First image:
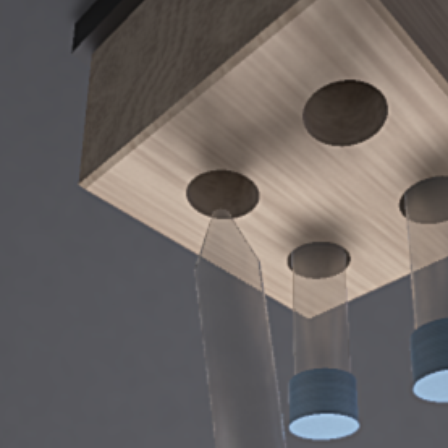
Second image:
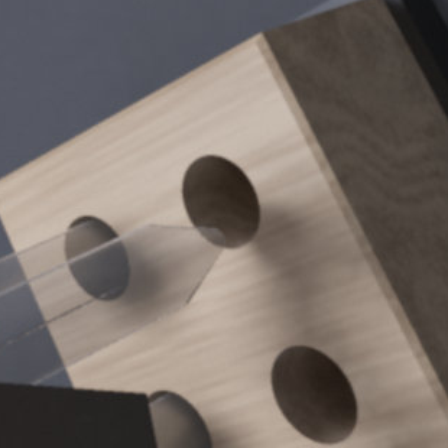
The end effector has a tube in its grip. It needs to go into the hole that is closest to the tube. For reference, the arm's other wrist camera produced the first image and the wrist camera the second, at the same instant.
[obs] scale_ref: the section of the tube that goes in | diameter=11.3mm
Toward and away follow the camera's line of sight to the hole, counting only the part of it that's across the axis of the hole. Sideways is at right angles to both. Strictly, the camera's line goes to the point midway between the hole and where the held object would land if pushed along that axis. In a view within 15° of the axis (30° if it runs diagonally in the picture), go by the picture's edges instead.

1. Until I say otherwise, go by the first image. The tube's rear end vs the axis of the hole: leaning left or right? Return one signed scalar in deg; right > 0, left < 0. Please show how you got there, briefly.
Tip at (220, 213)
30 mm back along its center line: (242, 378)
If it were straight, that would be at (217, 370)
The difference has a component of 25.4 px right
At about 6.17 px/mm, that's 25.4 / 6.17 = 4.1 mm
Its rear end leans asin(4.1 / 30) = 8° that way, so its tip points left
So: 8
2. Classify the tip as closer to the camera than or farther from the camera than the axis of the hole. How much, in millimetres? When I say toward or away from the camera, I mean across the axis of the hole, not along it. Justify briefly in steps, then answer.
The first image: tip at (220, 213), hole at (222, 195)
The second image: tip at (218, 238), hole at (220, 201)
Let g be the gap along the axis, d the offset away from the first image's camera, and s the offset to the right in the first image
s ≈ -0.4 mm
In the first image it looks 2.9 mm out along the axis: 0.78 g + 0.63 d = 2.9
In the second image it looks 4.3 mm across the axis (down is positive): -0.74 d + 0.68 s = 4.3
Solving: g = 8.7 mm, d = -6.2 mm
So: Closer, 6.2 mm
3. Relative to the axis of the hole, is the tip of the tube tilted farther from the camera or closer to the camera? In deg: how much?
Closer, 7 degrees
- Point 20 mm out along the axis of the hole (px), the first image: (221, 289)
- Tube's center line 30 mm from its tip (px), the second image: (45, 324)
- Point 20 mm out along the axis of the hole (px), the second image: (130, 243)
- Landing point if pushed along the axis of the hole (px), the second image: (255, 220)
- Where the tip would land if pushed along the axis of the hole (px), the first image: (221, 172)
